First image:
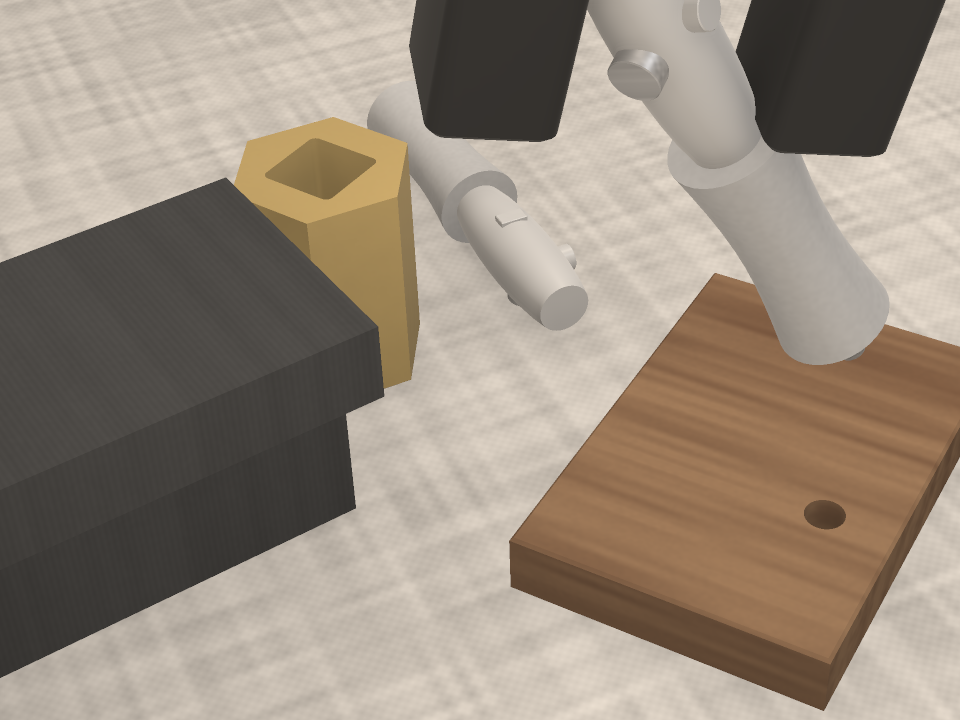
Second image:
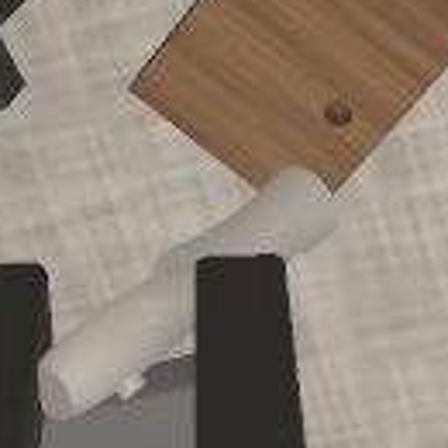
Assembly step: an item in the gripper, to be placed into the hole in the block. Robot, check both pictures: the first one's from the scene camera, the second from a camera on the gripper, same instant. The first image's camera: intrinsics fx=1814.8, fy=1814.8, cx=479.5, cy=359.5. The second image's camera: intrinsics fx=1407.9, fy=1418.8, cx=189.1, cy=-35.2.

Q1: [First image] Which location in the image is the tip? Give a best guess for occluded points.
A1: (851, 348)

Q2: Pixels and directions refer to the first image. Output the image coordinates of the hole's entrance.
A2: (824, 514)

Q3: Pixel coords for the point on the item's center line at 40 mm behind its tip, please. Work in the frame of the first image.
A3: (685, 70)

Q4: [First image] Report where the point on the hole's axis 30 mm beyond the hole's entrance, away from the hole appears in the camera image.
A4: (852, 295)

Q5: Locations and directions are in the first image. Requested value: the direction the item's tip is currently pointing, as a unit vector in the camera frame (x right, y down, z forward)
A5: [0.49, 0.58, 0.65]

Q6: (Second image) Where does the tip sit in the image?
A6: (323, 189)

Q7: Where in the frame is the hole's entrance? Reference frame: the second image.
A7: (337, 114)

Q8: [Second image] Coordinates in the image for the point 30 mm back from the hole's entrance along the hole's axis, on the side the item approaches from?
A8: (319, 197)

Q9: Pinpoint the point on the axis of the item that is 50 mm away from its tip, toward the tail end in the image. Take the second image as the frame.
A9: (87, 366)

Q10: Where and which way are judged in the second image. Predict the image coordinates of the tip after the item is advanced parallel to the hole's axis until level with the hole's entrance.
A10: (338, 122)

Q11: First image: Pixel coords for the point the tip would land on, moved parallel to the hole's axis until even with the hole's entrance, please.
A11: (829, 523)

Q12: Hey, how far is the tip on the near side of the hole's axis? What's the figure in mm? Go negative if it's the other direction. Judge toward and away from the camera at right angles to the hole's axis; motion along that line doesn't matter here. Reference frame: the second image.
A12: -1

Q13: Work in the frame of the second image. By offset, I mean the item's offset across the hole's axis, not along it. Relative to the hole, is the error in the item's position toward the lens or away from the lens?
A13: Away from the lens

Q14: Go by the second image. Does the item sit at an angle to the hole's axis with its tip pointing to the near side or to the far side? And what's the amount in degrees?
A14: Near side, 9.6°

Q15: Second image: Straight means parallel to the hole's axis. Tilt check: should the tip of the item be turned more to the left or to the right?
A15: left

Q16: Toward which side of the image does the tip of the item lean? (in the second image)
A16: Right
